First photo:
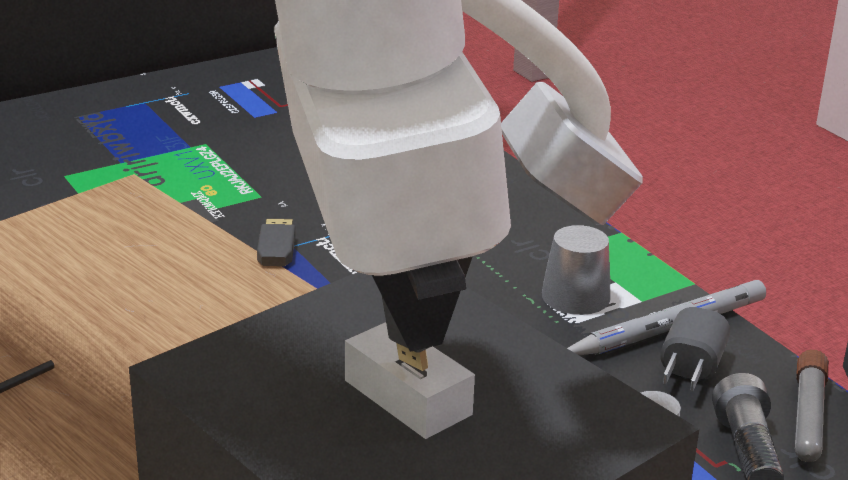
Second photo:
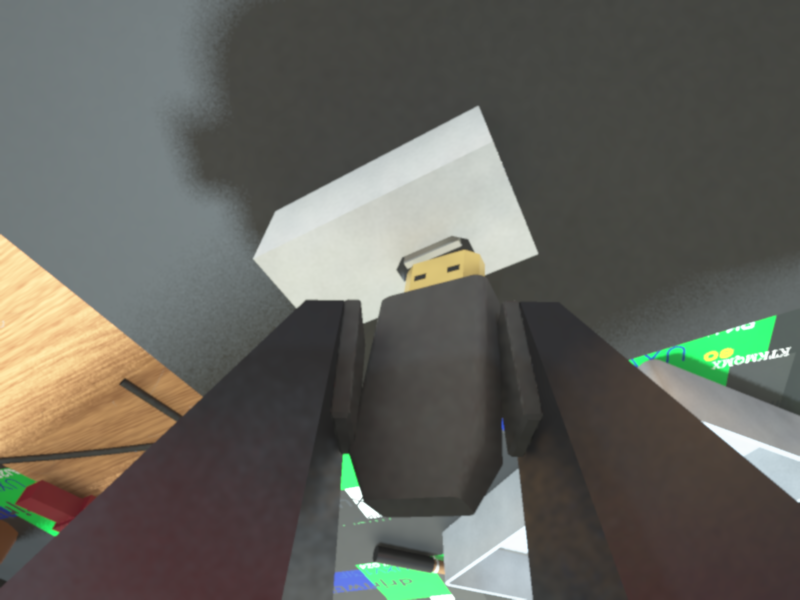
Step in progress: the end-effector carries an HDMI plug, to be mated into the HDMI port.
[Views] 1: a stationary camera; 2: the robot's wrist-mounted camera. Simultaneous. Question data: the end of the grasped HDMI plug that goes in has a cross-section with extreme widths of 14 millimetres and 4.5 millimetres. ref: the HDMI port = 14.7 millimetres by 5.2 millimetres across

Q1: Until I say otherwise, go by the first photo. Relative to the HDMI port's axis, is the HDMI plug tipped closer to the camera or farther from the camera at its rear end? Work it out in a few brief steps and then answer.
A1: Tip at (415, 363)
10 mm back along its center line: (411, 339)
If it were straight, that would be at (416, 340)
The difference has a component of 1.3 px farther from the camera
At about 1.53 px/mm, that's 1.3 / 1.53 = 0.8 mm
Its rear end leans asin(0.8 / 10) = 5° that way, so its tip points closer to the camera
So: Farther
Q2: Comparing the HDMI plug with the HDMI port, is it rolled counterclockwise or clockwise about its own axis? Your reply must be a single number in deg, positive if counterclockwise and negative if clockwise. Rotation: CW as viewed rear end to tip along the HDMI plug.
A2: -2
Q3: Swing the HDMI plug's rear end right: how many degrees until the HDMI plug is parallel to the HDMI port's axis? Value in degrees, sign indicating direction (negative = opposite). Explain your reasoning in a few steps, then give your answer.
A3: Tip at (415, 363)
10 mm back along its center line: (411, 339)
If it were straight, that would be at (416, 340)
The difference has a component of 4.5 px left
At about 2.74 px/mm, that's 4.5 / 2.74 = 1.6 mm
Its rear end leans asin(1.6 / 10) = 9° that way, so its tip points right
So: 9
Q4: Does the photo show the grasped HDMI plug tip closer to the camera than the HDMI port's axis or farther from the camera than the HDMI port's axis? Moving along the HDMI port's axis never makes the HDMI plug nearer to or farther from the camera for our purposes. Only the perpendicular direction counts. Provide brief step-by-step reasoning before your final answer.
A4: The first photo: tip at (415, 363), HDMI port at (412, 367)
The second photo: tip at (443, 265), HDMI port at (432, 257)
Let g be the gap along the axis, d the offset away from the first photo's camera, and s the offset to the right in the first photo
s ≈ 0.9 mm
In the first photo it looks 1.8 mm out along the axis: 0.82 g + 0.57 d = 1.8
In the second photo it looks 1.8 mm across the axis (right is positive): -0.94 d + 0.34 s = 1.8
Solving: g = 3.3 mm, d = -1.6 mm
So: Closer
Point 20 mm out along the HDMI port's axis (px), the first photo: (413, 322)
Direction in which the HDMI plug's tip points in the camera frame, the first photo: [0.14, 0.90, 0.42]
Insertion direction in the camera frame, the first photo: [-0.03, 0.87, 0.50]
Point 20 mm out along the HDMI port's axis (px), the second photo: (438, 331)
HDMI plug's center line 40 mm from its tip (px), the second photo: (419, 491)
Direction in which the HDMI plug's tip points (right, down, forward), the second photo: [0.14, -0.73, 0.67]
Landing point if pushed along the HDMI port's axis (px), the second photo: (442, 254)
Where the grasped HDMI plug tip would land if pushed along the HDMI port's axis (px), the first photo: (415, 370)
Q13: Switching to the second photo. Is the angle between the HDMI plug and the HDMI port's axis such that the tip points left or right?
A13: Right
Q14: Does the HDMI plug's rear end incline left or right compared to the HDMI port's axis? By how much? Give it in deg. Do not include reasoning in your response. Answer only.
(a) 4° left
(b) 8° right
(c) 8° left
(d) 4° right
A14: c
